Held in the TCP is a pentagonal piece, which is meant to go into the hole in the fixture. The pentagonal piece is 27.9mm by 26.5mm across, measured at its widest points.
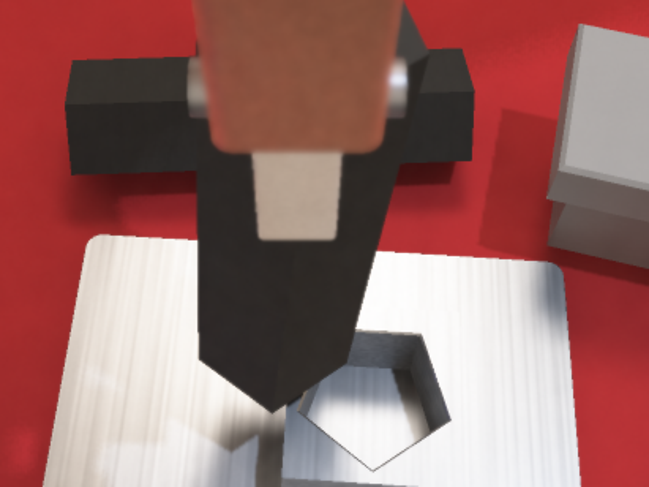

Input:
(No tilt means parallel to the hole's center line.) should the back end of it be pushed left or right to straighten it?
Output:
left
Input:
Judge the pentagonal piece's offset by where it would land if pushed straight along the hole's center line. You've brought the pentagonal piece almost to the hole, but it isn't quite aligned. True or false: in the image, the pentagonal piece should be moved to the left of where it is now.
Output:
False
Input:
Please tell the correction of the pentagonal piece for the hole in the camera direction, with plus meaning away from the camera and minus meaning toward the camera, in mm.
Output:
-4.0 mm
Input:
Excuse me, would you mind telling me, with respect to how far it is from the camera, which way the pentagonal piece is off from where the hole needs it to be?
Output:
Too far from the camera
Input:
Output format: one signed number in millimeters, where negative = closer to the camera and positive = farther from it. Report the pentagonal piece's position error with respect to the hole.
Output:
4.0
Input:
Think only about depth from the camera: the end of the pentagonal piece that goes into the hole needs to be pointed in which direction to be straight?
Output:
Away from the camera
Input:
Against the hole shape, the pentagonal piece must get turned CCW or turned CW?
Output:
CW
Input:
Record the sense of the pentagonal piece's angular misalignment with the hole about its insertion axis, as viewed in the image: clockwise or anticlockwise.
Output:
anticlockwise
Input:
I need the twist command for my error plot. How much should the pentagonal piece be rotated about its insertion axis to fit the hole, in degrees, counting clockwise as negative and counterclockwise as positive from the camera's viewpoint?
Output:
-3°
